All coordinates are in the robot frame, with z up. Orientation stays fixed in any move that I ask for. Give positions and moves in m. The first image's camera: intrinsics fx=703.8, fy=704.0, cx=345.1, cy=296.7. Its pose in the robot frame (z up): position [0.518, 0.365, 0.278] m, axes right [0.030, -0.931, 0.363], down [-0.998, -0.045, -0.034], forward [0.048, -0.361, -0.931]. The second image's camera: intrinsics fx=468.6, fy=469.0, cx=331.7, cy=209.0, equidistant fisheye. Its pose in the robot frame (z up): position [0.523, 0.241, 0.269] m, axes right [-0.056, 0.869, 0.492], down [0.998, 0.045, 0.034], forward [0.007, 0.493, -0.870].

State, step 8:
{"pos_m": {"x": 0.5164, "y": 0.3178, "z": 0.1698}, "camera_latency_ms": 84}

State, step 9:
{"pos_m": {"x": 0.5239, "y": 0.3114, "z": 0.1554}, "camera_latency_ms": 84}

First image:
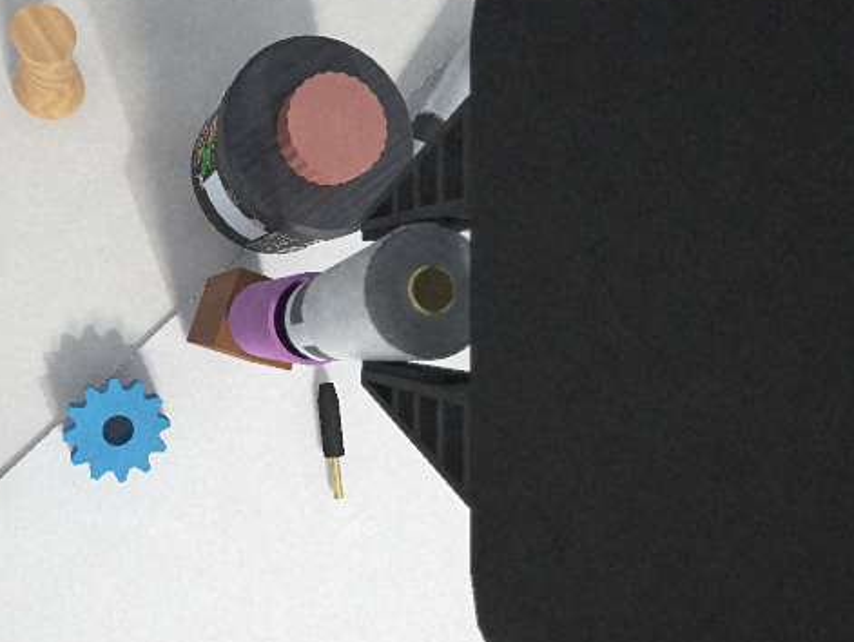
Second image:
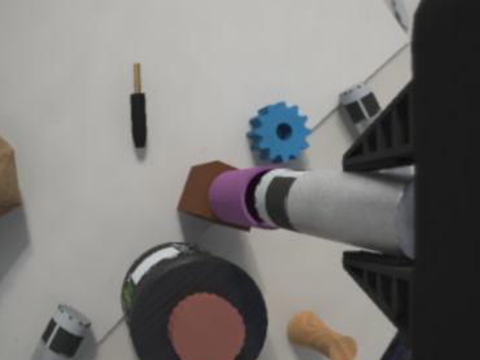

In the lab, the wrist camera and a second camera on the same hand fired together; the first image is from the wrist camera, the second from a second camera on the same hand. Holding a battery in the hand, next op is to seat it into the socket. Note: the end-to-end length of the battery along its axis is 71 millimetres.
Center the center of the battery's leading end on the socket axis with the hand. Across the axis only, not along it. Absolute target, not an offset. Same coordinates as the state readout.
{"x": 0.5239, "y": 0.3117, "z": 0.1554}
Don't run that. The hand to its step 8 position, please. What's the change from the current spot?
{"x": -0.0075, "y": 0.0064, "z": 0.0144}
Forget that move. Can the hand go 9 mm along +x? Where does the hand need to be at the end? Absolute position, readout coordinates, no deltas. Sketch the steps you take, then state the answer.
Now at {"x": 0.5239, "y": 0.3114, "z": 0.1554}
Move by {"x": 0.0090, "y": 0.0000, "z": 0.0000}
x: 0.5239 + 0.0090 = 0.5329
y: 0.3114 + 0.0000 = 0.3114
z: 0.1554 + 0.0000 = 0.1554
Answer: {"x": 0.5329, "y": 0.3114, "z": 0.1554}
